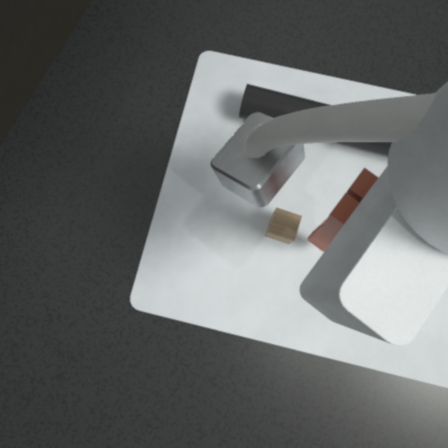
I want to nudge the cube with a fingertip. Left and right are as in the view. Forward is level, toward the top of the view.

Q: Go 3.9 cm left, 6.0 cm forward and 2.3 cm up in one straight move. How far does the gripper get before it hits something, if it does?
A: About 1.5 cm
